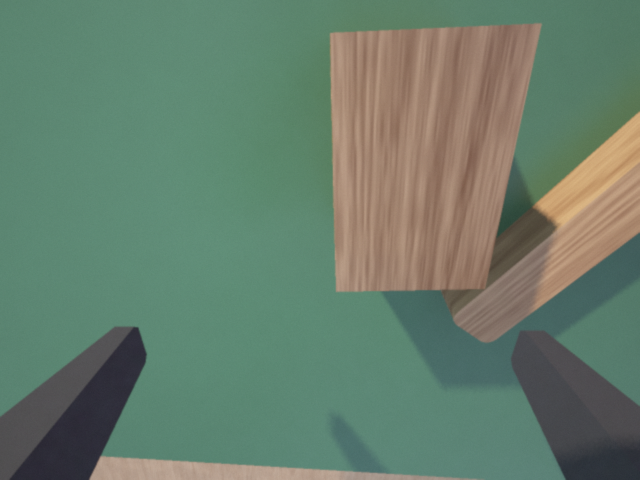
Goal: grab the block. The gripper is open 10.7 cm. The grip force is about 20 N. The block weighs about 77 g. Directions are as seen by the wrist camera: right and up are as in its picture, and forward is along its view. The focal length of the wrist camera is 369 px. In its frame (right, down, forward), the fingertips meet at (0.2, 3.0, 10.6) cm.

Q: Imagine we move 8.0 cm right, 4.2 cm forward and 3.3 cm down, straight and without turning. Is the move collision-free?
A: Yes

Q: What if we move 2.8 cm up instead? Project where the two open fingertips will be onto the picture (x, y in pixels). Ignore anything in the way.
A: (142, 244) and (515, 246)

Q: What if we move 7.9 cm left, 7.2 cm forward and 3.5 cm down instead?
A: (49, 371) and (270, 374)

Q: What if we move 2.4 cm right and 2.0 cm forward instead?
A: (241, 325) and (556, 328)

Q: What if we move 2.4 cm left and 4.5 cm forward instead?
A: (136, 311) and (397, 313)

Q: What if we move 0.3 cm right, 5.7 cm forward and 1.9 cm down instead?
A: (211, 349) and (454, 352)

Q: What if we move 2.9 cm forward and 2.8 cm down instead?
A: (180, 395) and (473, 399)
